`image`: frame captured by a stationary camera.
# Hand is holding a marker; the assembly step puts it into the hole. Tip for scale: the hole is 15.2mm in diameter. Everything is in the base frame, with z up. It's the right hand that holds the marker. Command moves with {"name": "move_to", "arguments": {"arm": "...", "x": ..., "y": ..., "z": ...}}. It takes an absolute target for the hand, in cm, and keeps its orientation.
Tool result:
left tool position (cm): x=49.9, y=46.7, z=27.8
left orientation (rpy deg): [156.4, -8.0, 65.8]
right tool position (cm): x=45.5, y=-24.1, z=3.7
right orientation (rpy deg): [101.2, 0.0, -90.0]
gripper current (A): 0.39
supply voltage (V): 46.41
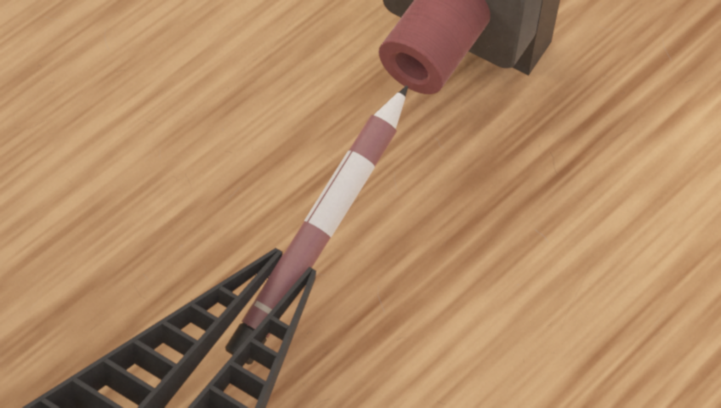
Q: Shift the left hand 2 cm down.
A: {"name": "move_to", "arguments": {"arm": "left", "x": 49.9, "y": 46.7, "z": 25.8}}

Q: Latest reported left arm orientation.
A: [156.4, -8.0, 65.8]
